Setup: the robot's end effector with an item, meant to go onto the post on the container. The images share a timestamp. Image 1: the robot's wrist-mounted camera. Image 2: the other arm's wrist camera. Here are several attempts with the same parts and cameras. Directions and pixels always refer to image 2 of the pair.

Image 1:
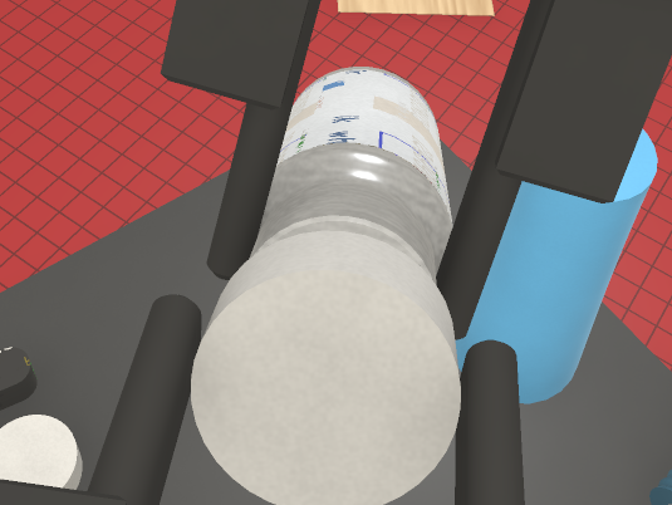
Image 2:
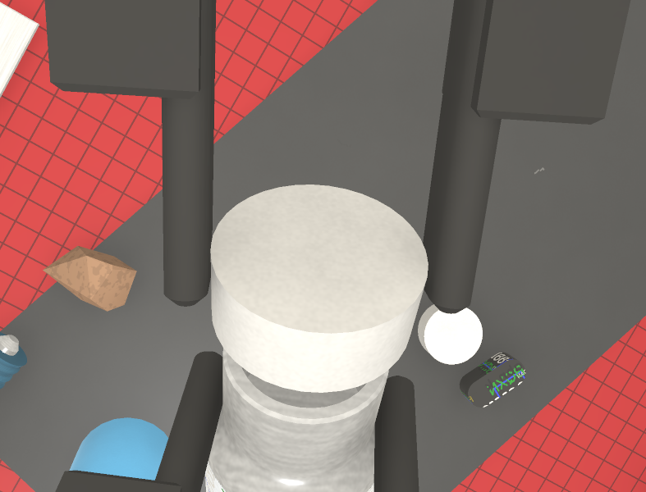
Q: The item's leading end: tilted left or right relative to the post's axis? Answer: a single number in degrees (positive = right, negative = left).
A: 0
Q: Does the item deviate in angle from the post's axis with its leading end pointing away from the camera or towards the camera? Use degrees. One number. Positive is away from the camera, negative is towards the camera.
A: 0
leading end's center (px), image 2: (312, 310)
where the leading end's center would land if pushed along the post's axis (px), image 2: (307, 349)
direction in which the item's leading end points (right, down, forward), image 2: [-0.11, 0.74, 0.66]

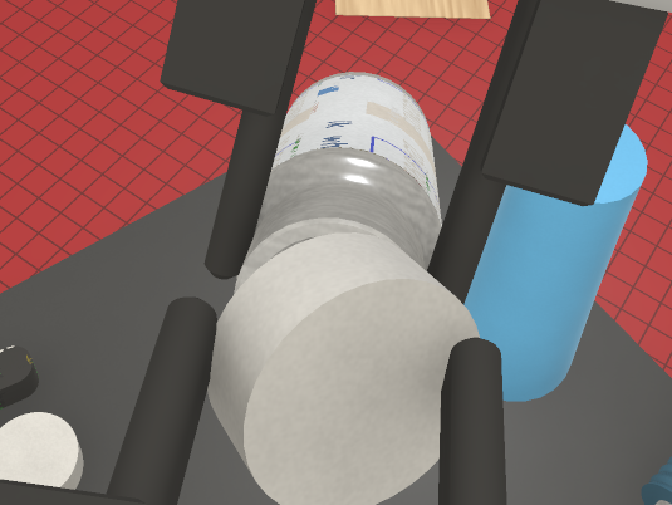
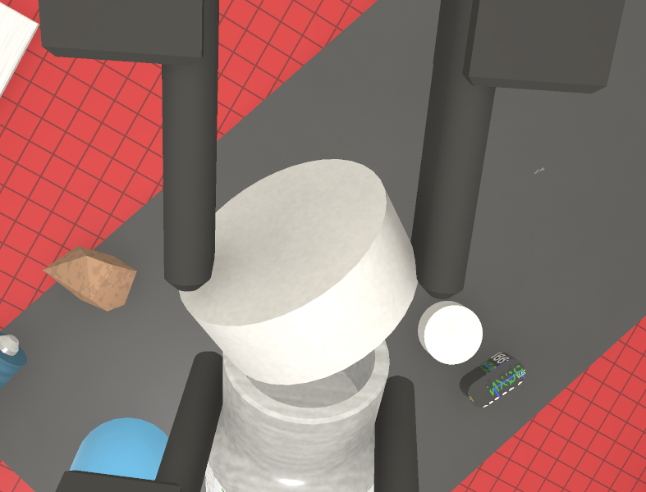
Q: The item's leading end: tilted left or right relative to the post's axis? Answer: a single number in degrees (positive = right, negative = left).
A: 30
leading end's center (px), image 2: (318, 295)
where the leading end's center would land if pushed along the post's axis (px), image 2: (308, 362)
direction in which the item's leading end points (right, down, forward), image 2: [0.41, 0.69, 0.60]

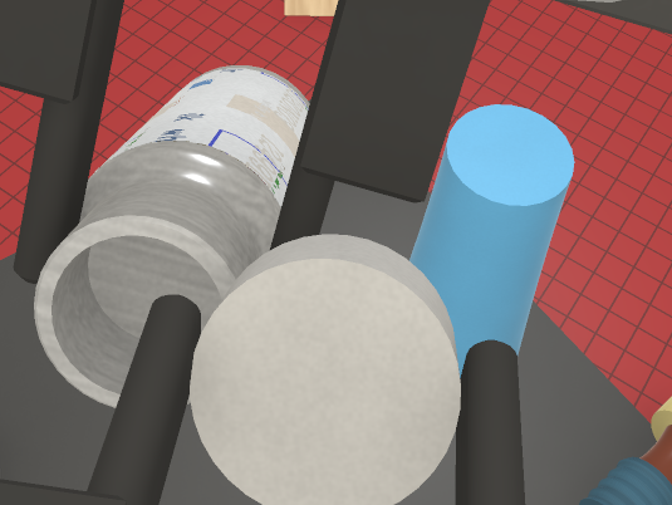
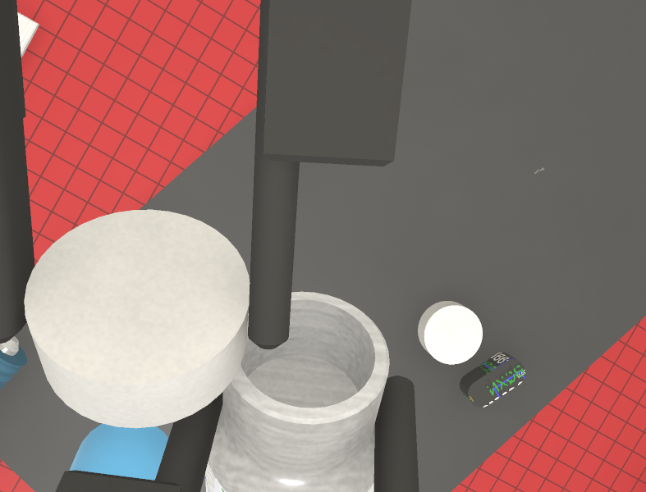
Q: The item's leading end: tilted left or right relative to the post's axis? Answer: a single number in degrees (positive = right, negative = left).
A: -2
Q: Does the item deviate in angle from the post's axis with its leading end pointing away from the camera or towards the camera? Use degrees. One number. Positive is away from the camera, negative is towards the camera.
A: 7
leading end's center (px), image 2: (147, 336)
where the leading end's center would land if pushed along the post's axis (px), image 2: (148, 347)
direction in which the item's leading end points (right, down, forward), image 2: [-0.15, 0.65, 0.75]

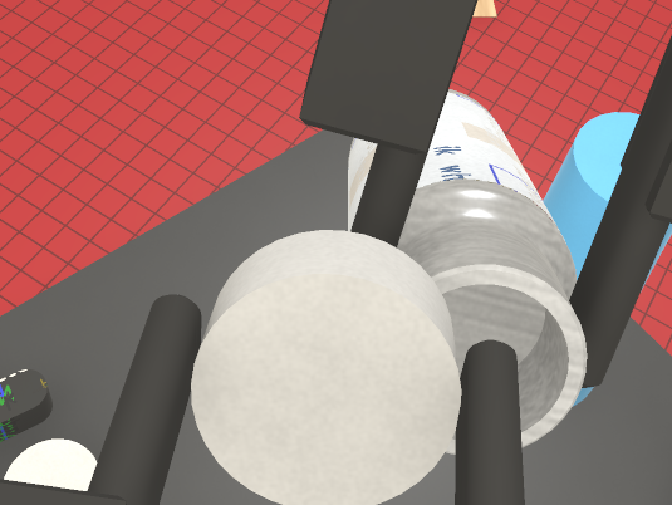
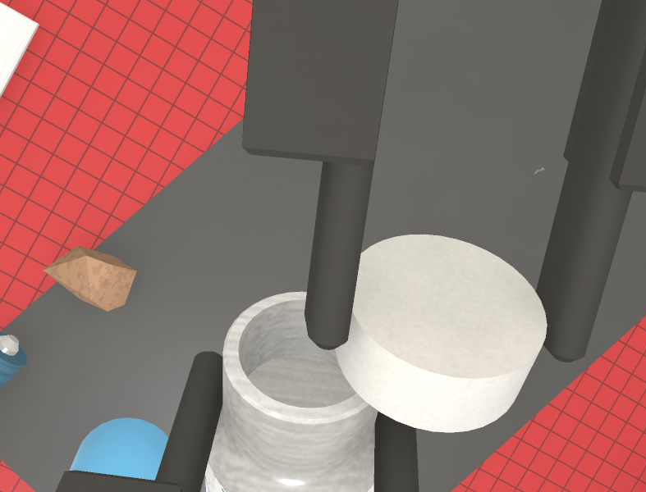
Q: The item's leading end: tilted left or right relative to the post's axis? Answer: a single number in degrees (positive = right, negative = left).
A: -1
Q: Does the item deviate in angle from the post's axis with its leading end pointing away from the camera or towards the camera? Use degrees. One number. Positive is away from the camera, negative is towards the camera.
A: -2
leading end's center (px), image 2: (427, 353)
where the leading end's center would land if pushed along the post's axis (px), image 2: (425, 358)
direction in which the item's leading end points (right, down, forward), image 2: [-0.13, 0.76, 0.63]

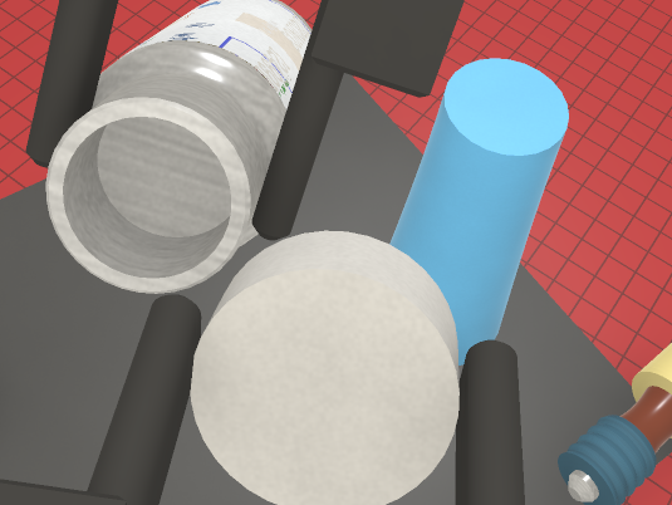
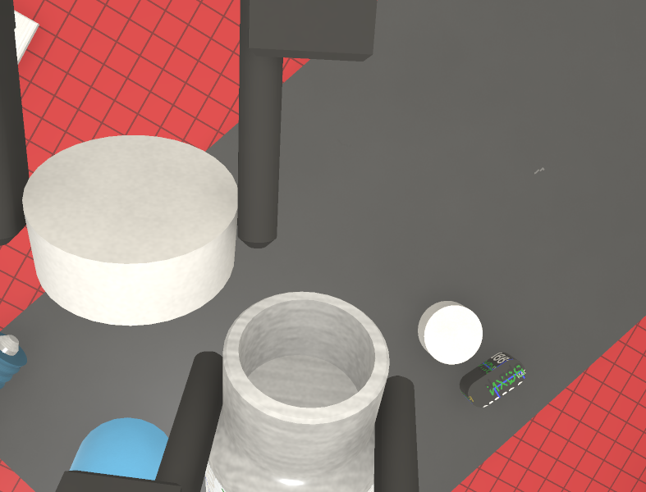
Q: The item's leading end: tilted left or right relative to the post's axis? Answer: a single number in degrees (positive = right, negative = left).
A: -2
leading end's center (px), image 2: (138, 254)
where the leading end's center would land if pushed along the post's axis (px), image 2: (143, 295)
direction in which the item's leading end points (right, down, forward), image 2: [-0.15, 0.74, 0.66]
